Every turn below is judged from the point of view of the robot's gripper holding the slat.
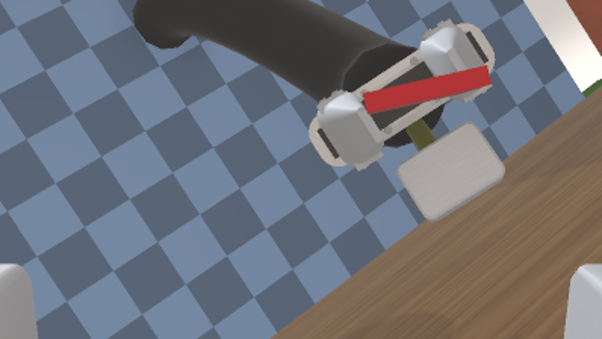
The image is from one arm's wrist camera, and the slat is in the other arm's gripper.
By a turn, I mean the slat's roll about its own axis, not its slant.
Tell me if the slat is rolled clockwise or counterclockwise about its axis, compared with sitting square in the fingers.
Counterclockwise
